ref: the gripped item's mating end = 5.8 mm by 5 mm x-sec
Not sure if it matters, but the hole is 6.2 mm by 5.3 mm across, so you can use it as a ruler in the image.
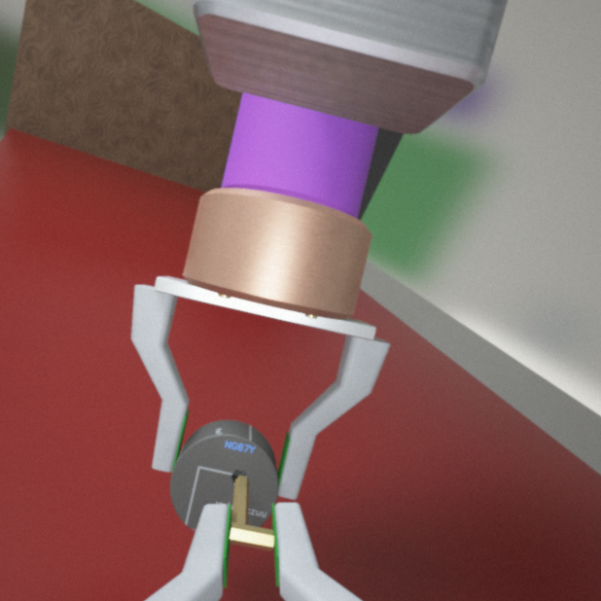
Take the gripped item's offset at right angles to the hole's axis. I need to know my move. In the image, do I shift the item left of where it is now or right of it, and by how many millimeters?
Left of it, 1.4 mm
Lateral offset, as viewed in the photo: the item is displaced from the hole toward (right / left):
Right
